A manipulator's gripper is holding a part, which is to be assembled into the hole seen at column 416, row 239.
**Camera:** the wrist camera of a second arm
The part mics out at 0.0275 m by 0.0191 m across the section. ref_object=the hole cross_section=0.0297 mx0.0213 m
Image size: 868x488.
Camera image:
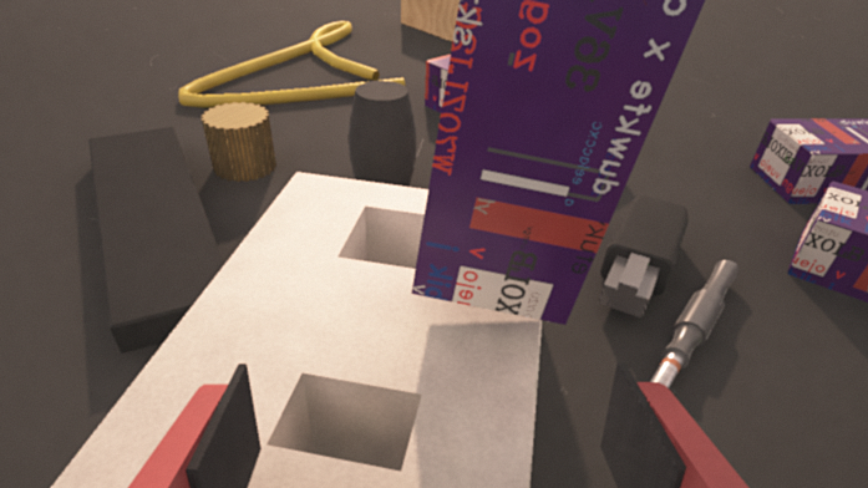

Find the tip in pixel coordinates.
[490, 278]
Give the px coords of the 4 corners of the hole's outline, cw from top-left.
[365, 205], [487, 223], [475, 278], [337, 257]
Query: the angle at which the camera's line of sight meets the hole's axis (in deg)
55 deg
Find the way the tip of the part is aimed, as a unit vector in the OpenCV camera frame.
[-0.14, 0.73, 0.67]
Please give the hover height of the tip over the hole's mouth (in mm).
7 mm
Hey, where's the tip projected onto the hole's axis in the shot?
[416, 213]
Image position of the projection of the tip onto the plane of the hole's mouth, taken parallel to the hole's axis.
[486, 304]
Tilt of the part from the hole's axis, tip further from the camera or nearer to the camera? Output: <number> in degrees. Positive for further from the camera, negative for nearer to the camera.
0
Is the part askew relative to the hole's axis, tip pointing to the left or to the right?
Left
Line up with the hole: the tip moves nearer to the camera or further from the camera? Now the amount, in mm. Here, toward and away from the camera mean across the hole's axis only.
Further, 20 mm
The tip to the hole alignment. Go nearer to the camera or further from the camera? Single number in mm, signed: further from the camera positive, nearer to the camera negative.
+20
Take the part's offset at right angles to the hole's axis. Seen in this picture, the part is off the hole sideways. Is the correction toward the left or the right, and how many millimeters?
Toward the left, 16 mm
